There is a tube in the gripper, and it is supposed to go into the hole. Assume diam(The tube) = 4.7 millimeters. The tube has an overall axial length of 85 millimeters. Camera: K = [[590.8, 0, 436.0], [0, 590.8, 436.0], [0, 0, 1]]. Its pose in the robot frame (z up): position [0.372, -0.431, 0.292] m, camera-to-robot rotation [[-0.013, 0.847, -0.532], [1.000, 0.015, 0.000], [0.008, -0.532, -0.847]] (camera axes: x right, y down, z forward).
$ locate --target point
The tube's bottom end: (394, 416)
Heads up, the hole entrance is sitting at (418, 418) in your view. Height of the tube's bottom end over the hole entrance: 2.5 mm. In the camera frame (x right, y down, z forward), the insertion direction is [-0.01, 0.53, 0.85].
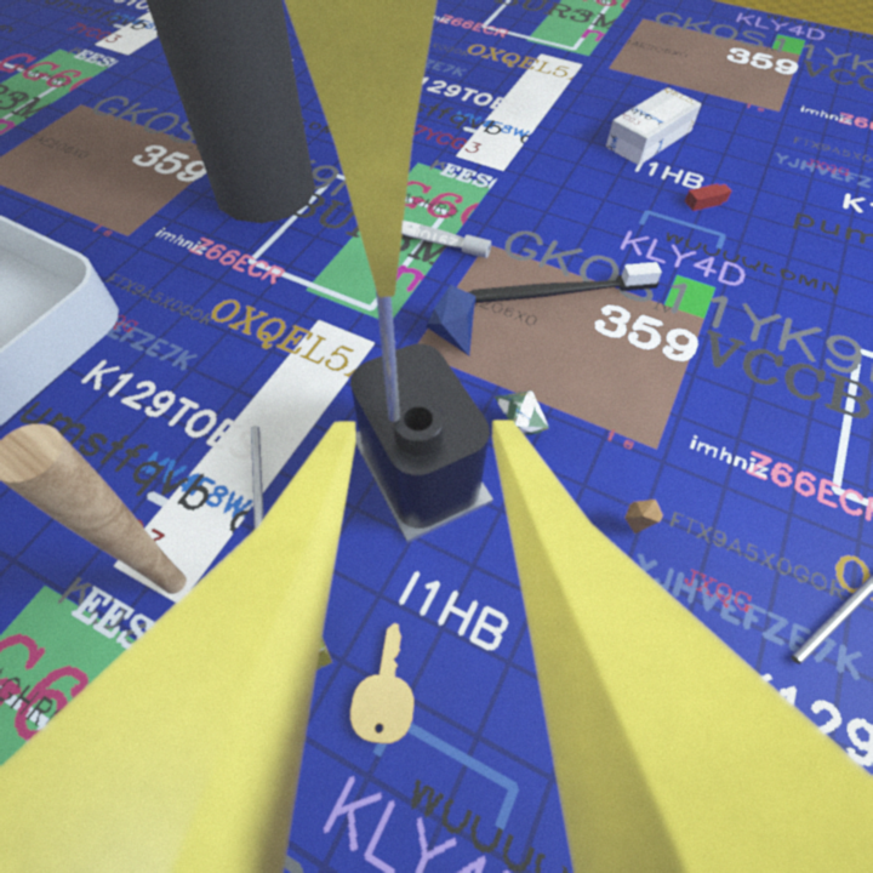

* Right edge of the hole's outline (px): (433, 417)
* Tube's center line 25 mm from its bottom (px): (390, 379)
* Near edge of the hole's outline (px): (419, 431)
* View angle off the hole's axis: 34°
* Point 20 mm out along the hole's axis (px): (417, 390)
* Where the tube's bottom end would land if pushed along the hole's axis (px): (394, 420)
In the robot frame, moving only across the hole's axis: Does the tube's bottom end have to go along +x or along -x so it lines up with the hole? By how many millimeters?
-x, 0.9 mm
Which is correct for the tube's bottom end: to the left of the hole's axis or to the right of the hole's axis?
Left
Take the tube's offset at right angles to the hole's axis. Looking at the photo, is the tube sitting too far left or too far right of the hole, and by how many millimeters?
Too far left, 10.0 mm
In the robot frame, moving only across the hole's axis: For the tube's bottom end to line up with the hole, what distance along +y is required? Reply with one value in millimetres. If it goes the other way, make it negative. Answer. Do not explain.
9.9
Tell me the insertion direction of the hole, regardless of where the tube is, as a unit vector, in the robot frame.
[0.00, 0.00, -1.00]
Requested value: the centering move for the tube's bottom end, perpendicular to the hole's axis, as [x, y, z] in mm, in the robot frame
[-0.9, 9.9, 0.0]
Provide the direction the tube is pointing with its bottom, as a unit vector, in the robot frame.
[0.00, 0.00, -1.00]
